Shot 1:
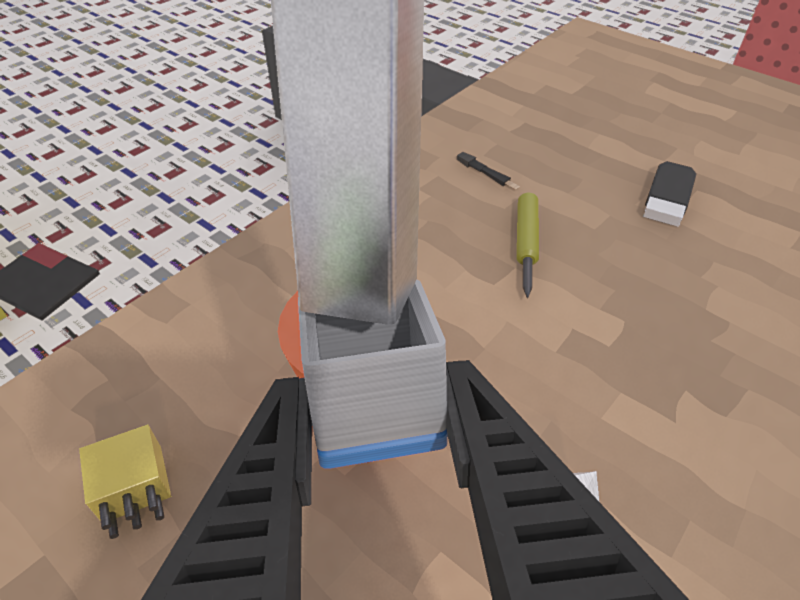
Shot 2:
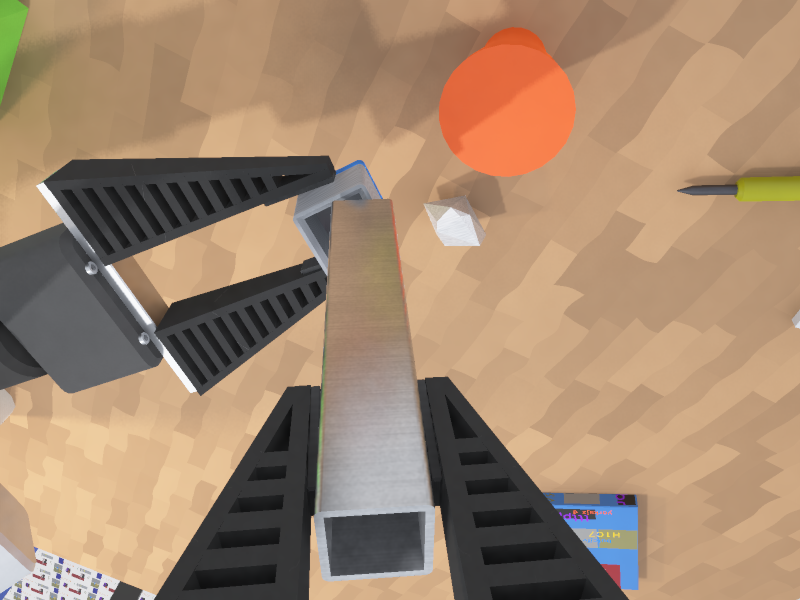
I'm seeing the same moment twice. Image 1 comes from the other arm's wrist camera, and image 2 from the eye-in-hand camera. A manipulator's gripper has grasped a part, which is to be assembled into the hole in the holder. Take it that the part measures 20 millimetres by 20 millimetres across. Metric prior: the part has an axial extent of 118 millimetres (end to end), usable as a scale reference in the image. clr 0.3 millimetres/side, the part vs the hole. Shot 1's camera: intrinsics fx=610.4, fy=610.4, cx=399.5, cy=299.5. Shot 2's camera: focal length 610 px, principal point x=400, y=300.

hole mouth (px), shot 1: x=366, y=317
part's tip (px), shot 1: x=360, y=292
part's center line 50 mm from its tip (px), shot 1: x=352, y=32
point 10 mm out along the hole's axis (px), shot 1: x=362, y=274
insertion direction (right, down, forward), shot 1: [0.05, 0.86, 0.51]
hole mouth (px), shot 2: x=345, y=233
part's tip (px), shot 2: x=363, y=227
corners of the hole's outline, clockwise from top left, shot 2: x=303, y=221, x=359, y=194, x=386, y=245, x=333, y=269
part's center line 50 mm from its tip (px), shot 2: x=366, y=314
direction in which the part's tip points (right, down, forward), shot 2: [-0.07, -0.56, 0.83]
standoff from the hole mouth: 2 mm
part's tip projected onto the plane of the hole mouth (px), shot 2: x=363, y=224
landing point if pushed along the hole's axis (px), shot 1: x=361, y=301
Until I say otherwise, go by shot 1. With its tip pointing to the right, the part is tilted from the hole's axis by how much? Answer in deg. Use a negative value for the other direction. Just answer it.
-3.5
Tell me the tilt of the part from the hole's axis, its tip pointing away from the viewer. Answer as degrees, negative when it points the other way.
1.5
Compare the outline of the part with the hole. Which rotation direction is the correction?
Counterclockwise
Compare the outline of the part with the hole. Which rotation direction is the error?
Clockwise
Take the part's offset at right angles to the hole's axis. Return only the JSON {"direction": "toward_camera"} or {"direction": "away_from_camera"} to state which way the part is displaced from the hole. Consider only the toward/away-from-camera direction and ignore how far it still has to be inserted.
{"direction": "away_from_camera"}
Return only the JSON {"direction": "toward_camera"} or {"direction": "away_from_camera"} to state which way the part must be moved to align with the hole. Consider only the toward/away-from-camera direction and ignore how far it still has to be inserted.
{"direction": "toward_camera"}
